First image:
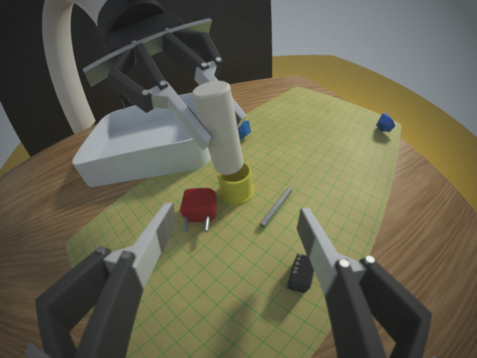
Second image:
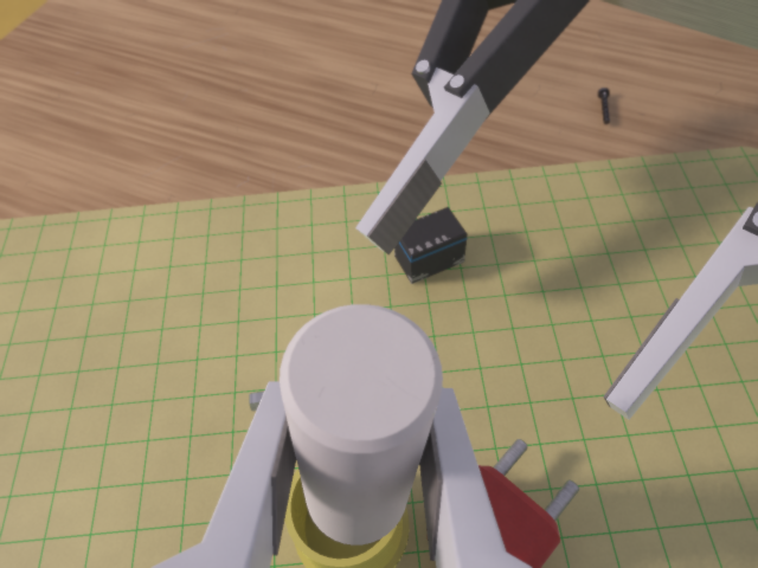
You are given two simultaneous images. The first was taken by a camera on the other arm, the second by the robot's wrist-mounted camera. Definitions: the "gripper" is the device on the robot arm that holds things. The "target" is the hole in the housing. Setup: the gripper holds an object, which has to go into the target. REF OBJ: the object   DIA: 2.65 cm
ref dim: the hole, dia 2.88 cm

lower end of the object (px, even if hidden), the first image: (228, 164)
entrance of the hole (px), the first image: (234, 170)
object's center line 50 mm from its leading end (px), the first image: (217, 117)
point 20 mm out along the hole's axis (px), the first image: (231, 154)
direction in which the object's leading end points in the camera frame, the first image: [0.13, 0.66, 0.74]
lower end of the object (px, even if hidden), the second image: (356, 492)
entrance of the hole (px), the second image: (342, 503)
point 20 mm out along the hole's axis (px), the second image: (334, 483)
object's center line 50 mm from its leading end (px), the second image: (359, 423)
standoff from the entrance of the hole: 11.2 mm
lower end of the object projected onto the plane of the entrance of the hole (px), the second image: (360, 502)
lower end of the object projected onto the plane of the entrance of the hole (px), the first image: (230, 173)
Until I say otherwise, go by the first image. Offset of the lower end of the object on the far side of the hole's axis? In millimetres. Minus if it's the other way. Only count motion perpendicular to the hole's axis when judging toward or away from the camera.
-3.0
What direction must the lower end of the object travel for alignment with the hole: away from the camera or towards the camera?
away
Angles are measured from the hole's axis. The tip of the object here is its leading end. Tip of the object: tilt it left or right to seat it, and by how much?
Left by 4°
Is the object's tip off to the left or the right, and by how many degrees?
The right, 4°
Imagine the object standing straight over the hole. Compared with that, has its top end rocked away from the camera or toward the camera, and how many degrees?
Toward the camera, 3 degrees.
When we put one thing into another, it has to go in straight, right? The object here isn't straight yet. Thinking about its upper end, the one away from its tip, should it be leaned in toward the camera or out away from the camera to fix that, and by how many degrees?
Out away from the camera, 3 degrees.
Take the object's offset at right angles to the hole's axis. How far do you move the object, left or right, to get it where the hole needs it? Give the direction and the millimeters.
4.0 mm right
